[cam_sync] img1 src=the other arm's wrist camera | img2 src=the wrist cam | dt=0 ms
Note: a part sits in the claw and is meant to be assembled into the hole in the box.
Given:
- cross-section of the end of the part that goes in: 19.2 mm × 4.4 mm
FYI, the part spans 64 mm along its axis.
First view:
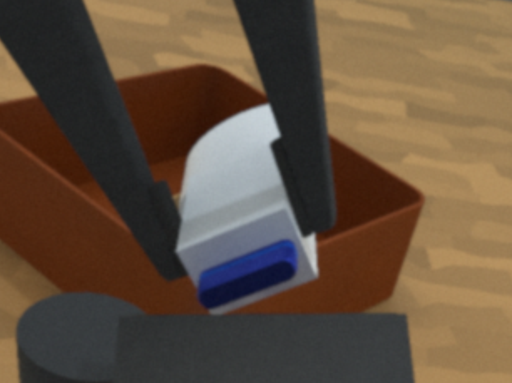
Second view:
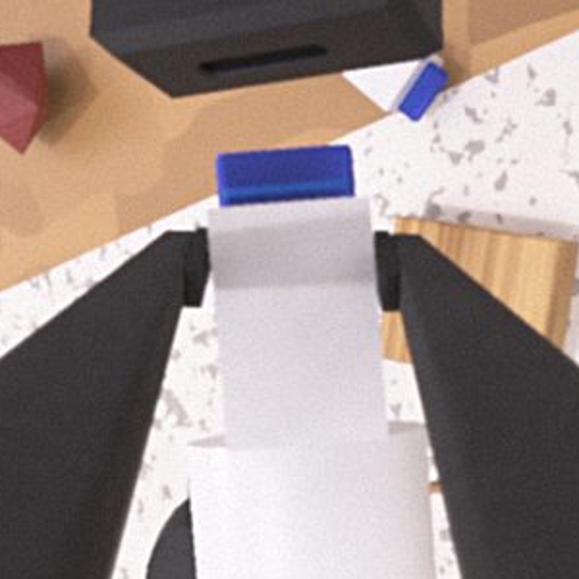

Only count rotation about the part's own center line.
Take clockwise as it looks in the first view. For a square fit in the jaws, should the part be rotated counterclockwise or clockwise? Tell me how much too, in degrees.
1 degree clockwise
